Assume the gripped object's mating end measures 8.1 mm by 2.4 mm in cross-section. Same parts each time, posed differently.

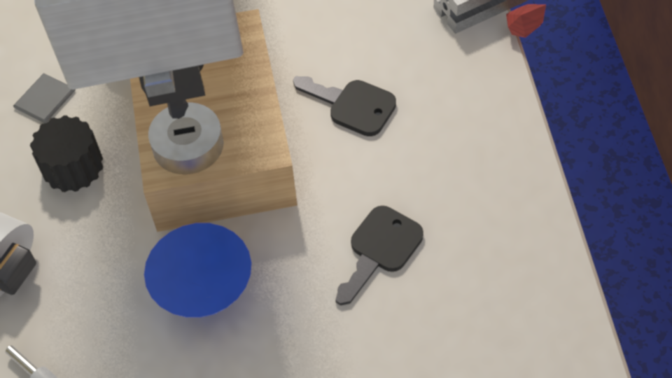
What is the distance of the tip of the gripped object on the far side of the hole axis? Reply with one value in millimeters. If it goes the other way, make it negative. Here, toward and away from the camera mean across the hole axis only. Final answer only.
0.0
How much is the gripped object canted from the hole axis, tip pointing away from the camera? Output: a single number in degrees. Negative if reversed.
8
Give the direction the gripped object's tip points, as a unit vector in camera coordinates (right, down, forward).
[-0.04, 0.44, 0.90]

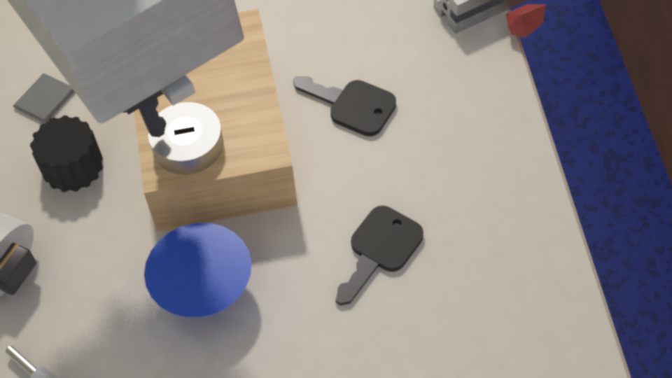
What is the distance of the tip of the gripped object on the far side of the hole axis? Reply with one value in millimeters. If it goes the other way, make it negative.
-0.4
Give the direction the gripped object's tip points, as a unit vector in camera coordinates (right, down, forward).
[0.09, 0.53, 0.84]

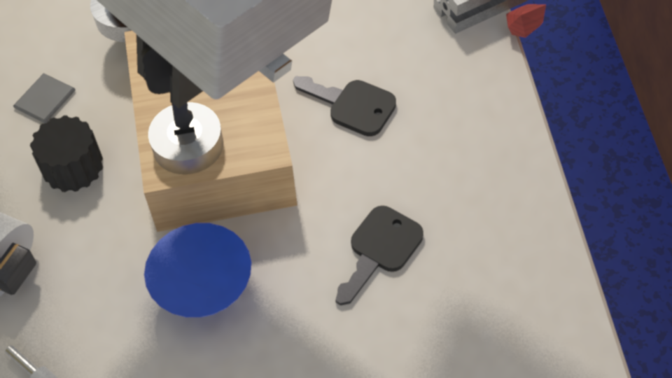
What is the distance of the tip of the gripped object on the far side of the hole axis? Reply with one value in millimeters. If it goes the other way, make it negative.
1.5
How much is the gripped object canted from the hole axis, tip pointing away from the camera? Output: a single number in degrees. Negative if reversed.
-3
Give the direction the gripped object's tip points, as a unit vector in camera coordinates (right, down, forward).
[-0.03, 0.61, 0.79]

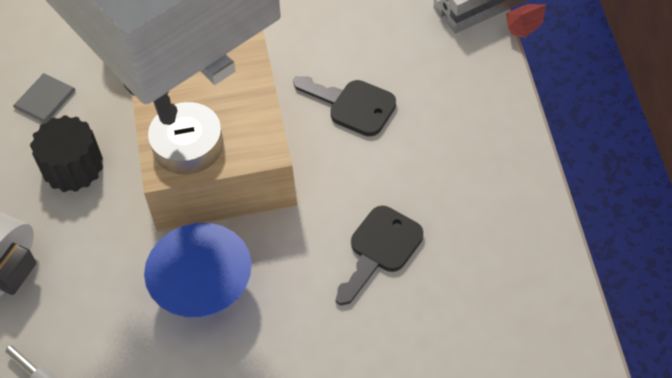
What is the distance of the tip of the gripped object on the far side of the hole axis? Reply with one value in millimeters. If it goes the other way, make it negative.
-1.7
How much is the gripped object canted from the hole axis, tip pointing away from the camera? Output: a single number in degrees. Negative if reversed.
-4
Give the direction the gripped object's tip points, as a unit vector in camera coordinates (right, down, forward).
[0.08, 0.59, 0.80]

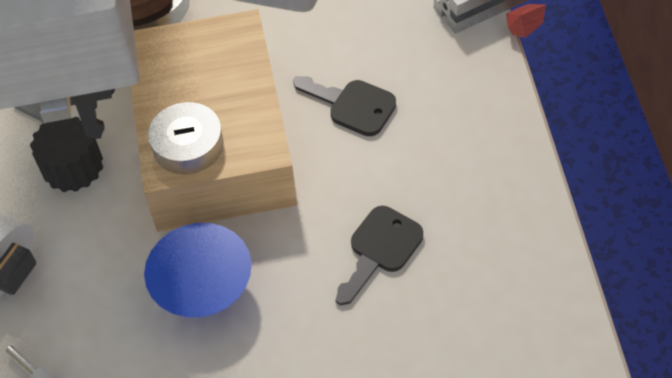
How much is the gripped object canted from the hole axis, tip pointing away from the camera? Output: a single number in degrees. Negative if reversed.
-2
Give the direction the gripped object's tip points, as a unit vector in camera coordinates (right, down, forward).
[0.03, 0.58, 0.81]

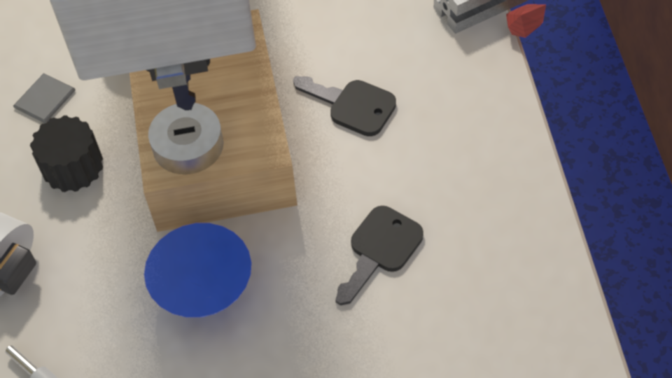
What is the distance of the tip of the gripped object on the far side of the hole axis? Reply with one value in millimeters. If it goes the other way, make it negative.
-2.4
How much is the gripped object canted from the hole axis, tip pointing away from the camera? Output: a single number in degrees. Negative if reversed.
0
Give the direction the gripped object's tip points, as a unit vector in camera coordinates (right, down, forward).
[0.03, 0.55, 0.83]

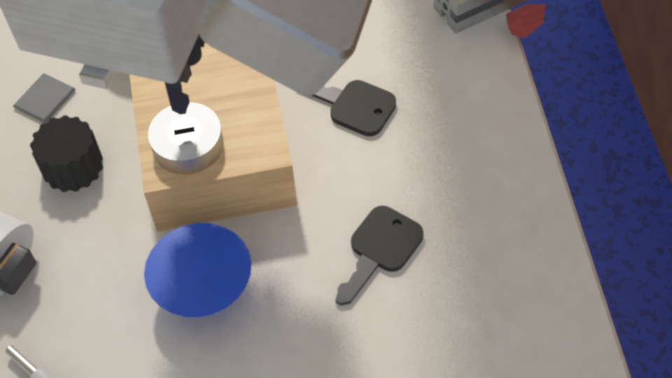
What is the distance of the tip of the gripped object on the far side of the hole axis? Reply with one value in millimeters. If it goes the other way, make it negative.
1.6
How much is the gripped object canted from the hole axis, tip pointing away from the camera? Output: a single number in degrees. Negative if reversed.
-10
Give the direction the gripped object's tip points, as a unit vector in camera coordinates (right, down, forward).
[0.08, 0.68, 0.73]

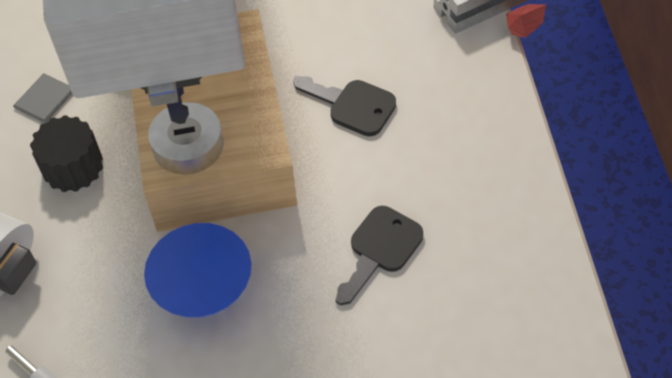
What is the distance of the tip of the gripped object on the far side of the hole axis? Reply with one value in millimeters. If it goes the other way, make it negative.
0.0
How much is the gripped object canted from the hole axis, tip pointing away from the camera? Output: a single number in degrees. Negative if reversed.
0
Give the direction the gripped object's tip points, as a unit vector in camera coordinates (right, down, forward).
[0.03, 0.55, 0.83]
